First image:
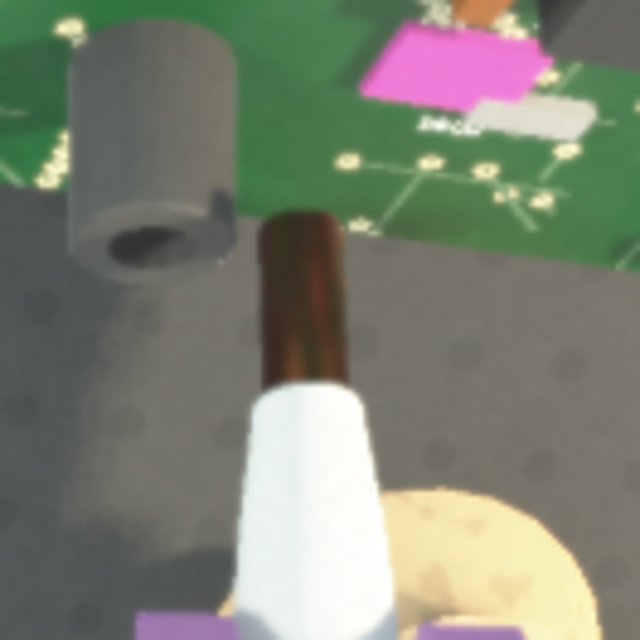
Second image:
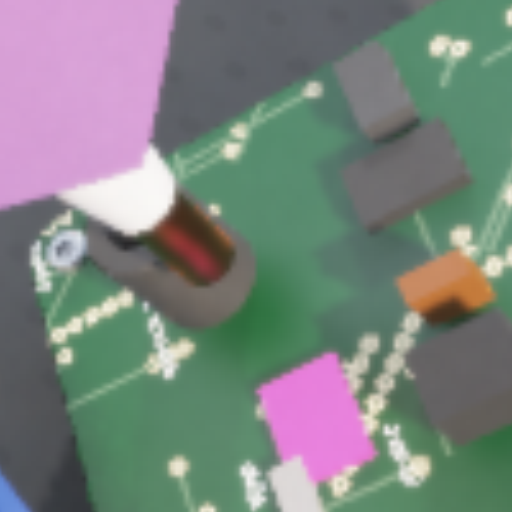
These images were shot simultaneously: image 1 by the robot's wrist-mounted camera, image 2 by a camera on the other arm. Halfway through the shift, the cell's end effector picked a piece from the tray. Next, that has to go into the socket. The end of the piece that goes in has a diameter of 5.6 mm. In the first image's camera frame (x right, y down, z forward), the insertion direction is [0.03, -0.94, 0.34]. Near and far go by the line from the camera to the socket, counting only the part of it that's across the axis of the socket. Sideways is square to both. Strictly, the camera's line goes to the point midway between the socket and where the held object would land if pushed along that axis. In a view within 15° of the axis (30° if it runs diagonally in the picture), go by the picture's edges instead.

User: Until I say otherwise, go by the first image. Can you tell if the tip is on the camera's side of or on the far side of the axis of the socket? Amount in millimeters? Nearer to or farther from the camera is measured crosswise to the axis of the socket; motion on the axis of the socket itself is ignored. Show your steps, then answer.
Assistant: The first image: tip at [300, 229], socket at [151, 248]
The second image: tip at [207, 259], socket at [132, 221]
Let g be the gap along the axis, d the offset away from the first image's camera, and s the offset to the right in the first image
s ≈ 9.7 mm
In the first image it looks -1.1 mm out along the axis: 0.88 g + 0.48 d - 0.01 s = -1.1
In the second image it looks -1.4 mm across the axis (down is positive): 0.99 d + 0.13 s = -1.4
Solving: g = 0.3 mm, d = -2.7 mm
Answer: 2.7 mm to the camera's side
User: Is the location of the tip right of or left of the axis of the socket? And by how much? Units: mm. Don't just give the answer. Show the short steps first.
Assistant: Tip at [300, 229], socket at [151, 248]
Gap along the axis ≈ 0.5 mm
Pushed straight in, it lands at [299, 223]
Its miss has a component of 148.4 px right
Scale that way ≈ 15.29 px/mm
Offset = 148.4 / 15.29 = 9.7 mm
Answer: 9.7 mm right
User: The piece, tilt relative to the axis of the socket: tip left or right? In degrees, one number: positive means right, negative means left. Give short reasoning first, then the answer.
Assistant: Tip at [300, 229]
20 mm back along its center line: [310, 504]
If it were straight, that would be at [306, 509]
The difference has a component of 3.4 px right
At about 16.12 px/mm, that's 3.4 / 16.12 = 0.2 mm
Its tail end leans asin(0.2 / 20) = 1° that way, so its tip points left
Answer: -1
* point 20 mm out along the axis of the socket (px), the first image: [152, 523]
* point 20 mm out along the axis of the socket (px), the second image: [15, 128]
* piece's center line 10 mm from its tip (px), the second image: [155, 212]
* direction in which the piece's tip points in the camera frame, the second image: [0.60, 0.43, 0.68]
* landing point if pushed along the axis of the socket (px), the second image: [210, 261]
